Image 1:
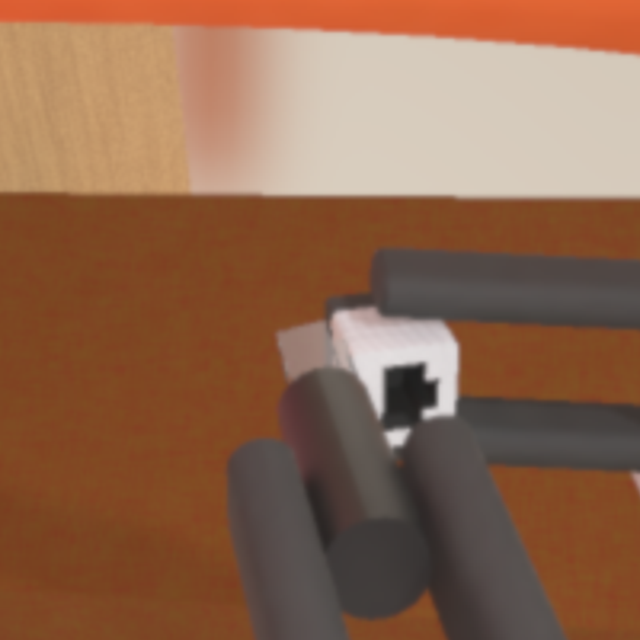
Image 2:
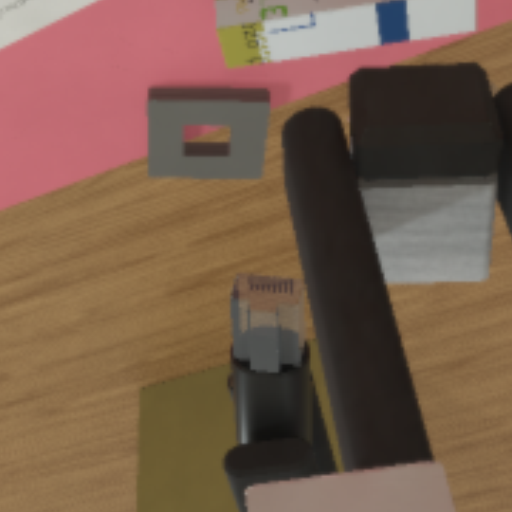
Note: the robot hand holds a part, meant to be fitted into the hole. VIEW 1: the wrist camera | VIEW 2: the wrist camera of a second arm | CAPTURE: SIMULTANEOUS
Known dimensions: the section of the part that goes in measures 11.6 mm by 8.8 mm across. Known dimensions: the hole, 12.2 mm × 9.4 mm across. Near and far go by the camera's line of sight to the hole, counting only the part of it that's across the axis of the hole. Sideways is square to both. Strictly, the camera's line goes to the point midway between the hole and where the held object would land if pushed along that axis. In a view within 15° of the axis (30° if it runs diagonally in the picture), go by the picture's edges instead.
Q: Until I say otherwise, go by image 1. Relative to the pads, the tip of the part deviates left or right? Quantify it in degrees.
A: 3 degrees right

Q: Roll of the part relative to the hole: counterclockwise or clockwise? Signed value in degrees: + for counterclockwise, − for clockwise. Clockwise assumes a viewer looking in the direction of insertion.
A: 9

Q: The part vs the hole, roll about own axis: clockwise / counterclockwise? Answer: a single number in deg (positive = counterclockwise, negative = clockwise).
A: 9

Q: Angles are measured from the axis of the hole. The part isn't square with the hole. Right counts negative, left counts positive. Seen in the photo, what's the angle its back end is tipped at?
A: 2°

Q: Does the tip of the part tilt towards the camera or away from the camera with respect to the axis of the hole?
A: away

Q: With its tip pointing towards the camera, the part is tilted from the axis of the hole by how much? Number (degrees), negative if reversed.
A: -2

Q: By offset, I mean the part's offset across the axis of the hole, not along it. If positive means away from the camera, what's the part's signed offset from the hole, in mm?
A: -28.3 mm

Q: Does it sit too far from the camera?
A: No.

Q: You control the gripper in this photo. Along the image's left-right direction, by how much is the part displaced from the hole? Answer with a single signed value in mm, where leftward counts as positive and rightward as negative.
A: +10.6 mm

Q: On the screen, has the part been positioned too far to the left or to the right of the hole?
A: It has been positioned too far to the left.

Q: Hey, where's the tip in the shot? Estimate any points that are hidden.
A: [307, 363]

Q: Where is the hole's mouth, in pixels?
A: [403, 397]

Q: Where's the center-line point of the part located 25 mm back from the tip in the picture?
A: [338, 453]

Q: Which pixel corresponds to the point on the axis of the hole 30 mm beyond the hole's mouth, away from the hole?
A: [453, 494]

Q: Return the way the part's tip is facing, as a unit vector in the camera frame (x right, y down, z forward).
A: [-0.04, -0.59, 0.81]

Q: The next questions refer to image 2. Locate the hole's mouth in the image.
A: [416, 241]

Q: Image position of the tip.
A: [267, 288]

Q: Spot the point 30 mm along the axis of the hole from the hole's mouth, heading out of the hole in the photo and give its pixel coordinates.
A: [410, 389]

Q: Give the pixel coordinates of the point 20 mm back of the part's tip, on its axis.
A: [270, 368]

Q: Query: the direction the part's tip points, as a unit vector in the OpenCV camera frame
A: [-0.06, -0.74, -0.67]

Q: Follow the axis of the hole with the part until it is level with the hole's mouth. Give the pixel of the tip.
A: [258, 159]

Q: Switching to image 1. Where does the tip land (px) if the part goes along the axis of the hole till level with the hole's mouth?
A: [275, 285]
